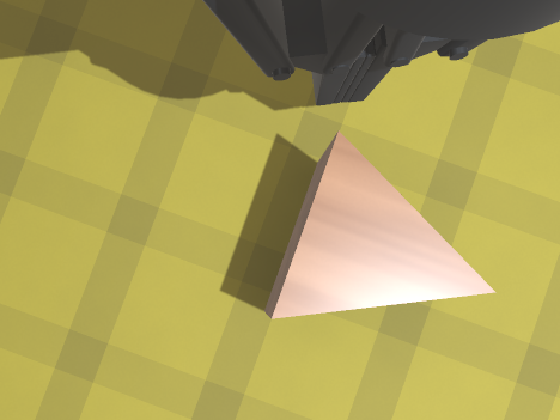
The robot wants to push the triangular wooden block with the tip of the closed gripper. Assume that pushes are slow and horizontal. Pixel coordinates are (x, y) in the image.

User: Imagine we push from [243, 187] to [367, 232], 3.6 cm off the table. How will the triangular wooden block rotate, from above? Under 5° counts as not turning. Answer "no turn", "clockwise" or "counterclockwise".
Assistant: clockwise
